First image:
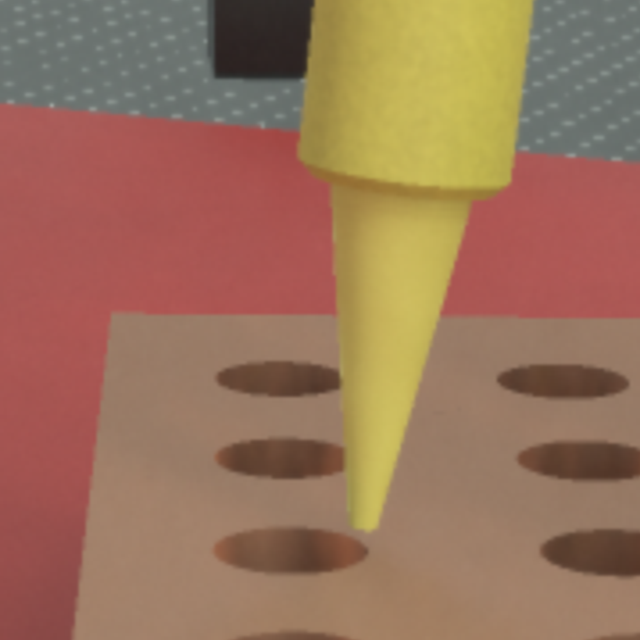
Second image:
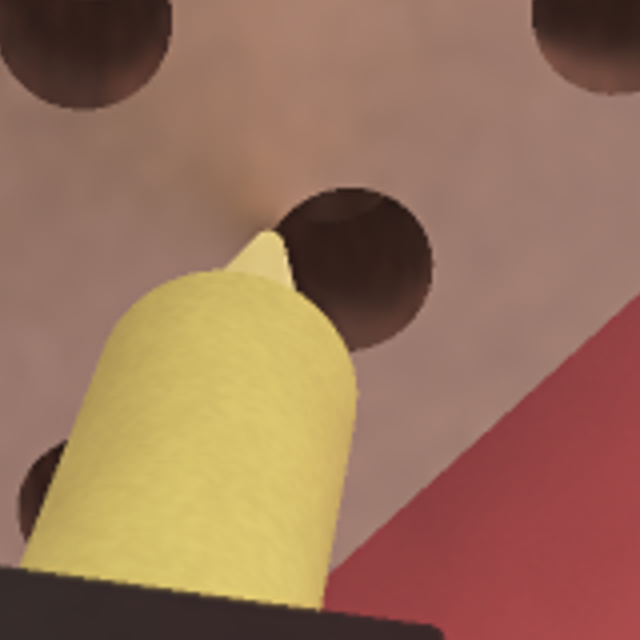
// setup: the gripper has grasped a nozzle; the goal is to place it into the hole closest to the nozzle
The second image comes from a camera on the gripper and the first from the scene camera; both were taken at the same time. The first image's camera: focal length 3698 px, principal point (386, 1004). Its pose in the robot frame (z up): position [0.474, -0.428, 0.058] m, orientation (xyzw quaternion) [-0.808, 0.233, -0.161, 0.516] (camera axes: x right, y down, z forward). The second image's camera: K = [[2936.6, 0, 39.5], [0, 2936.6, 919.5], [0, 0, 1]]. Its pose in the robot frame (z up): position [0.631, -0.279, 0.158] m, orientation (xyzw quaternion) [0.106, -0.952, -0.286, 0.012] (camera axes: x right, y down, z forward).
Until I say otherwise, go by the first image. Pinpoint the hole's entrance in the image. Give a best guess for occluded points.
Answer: (290, 550)

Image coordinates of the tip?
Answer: (362, 526)

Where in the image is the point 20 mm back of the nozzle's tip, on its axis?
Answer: (395, 241)

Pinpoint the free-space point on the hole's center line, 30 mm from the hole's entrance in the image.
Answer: (294, 117)

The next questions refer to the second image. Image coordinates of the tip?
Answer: (268, 246)

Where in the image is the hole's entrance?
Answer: (347, 271)

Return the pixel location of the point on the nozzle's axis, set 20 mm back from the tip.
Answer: (234, 364)

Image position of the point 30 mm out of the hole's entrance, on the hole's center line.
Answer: (374, 469)

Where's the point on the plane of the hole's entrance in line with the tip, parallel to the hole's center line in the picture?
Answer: (267, 239)

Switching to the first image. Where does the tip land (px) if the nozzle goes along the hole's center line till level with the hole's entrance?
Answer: (362, 542)

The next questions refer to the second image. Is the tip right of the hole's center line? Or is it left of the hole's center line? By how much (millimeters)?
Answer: 4.7 mm left

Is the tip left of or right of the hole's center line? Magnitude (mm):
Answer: 4.7 mm left

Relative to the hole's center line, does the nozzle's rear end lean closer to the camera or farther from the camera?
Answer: Closer

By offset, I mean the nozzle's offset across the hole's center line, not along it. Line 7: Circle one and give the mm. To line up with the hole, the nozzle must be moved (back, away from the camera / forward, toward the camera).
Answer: Back, away from the camera, 2.7 mm

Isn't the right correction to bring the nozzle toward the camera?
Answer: No

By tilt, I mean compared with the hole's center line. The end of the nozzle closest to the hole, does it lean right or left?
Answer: It leans right.

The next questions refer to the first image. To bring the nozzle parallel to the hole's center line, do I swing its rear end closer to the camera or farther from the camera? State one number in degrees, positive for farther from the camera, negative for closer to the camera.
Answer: -4

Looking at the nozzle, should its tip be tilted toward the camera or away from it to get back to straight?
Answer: away
